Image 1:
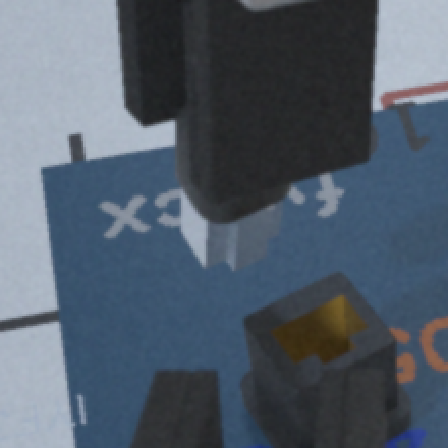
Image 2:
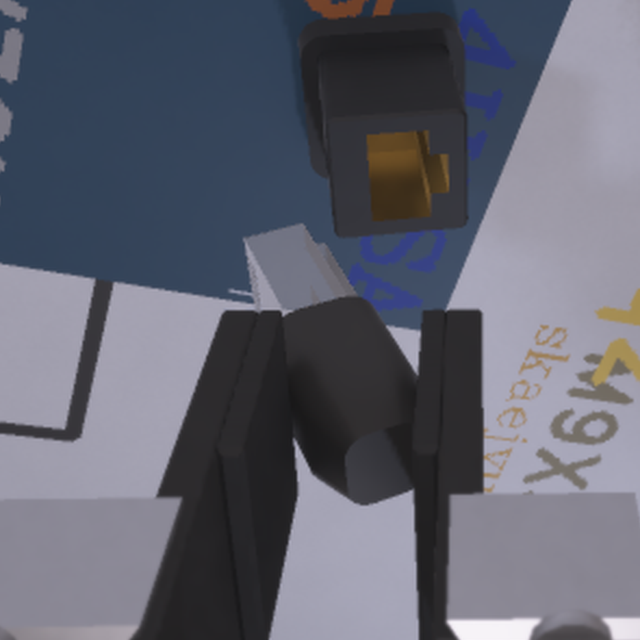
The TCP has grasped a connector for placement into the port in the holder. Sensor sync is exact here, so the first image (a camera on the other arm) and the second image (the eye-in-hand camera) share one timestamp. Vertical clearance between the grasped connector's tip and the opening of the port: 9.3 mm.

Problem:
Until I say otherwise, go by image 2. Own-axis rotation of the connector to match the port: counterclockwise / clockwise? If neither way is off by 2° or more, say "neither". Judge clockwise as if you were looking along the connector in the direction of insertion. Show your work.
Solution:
Across its tip, its midline runs from (240, 282) to (316, 261)
Matched to the port, that would run from (240, 282) to (316, 262)
So it's rolled about 0°
Final answer: neither
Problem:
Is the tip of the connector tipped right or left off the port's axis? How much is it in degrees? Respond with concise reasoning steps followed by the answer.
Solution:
Tip at (278, 271)
30 mm back along its center line: (375, 445)
If it were straight, that would be at (290, 467)
The difference has a component of 87.7 px right
At about 10.78 px/mm, that's 87.7 / 10.78 = 8.1 mm
Its rear end leans asin(8.1 / 30) = 16° that way, so its tip points left
Final answer: left, 16°
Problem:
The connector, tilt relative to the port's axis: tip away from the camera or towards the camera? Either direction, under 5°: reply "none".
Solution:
none
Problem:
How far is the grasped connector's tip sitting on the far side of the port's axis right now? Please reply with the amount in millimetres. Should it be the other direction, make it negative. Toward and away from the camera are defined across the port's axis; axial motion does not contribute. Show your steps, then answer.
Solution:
Image 2: tip at (278, 271), port at (399, 177)
Image 1: tip at (230, 233), port at (319, 329)
Let g be the gap along the axis, d the offset away from image 2's camera, and s the offset to the right in image 2
s ≈ -14.8 mm
In image 2 it looks 7.9 mm out along the axis: 0.56 g + 0.83 d + 0.07 s = 7.9
In image 1 it looks 14.3 mm out along the axis: 0.61 g - 0.37 d - 0.7 s = 14.3
Solving: g = 9.2 mm, d = 4.5 mm
Final answer: 4.5
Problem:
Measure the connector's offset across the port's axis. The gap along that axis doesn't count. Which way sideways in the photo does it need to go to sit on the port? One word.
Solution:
right
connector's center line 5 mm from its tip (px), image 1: (231, 216)
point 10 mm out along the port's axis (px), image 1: (315, 284)
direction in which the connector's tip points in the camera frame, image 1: [-0.19, 0.39, 0.90]
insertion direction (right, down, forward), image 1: [-0.02, 0.58, 0.81]
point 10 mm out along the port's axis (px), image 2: (409, 227)
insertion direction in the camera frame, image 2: [-0.18, -0.63, 0.75]
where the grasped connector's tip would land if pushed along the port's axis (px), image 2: (276, 223)
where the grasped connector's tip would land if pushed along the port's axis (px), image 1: (237, 276)
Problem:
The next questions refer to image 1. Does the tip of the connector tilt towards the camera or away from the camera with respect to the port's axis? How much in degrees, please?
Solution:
away, 14°
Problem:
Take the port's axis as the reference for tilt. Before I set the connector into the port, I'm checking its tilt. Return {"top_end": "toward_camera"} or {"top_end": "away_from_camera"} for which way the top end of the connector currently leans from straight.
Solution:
{"top_end": "toward_camera"}
